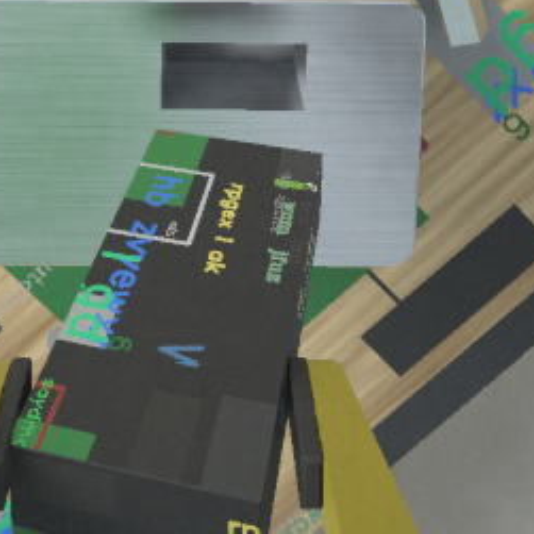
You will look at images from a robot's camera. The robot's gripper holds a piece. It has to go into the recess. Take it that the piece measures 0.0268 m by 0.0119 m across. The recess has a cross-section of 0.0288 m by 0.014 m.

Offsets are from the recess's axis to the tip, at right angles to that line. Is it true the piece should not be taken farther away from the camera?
No

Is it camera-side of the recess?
Yes.

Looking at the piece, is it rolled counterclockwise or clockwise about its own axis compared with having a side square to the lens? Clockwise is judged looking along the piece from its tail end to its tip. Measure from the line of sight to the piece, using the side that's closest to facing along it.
counterclockwise

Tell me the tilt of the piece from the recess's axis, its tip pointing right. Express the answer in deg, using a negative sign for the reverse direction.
+14

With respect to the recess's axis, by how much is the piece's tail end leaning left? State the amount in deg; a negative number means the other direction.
+14

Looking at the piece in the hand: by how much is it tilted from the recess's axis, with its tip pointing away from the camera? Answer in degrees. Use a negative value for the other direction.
-5

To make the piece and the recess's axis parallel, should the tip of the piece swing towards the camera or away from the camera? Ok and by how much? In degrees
away, 5 degrees

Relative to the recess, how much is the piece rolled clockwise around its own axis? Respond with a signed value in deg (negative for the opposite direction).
0

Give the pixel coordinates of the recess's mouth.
(233, 76)

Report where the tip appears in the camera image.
(237, 173)

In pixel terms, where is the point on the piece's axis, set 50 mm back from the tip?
(143, 475)

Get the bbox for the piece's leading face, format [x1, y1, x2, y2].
[156, 128, 322, 219]

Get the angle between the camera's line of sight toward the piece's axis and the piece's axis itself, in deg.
39 degrees

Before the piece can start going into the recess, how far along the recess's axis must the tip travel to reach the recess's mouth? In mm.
35.4 mm

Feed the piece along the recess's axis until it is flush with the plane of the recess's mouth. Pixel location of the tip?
(230, 72)
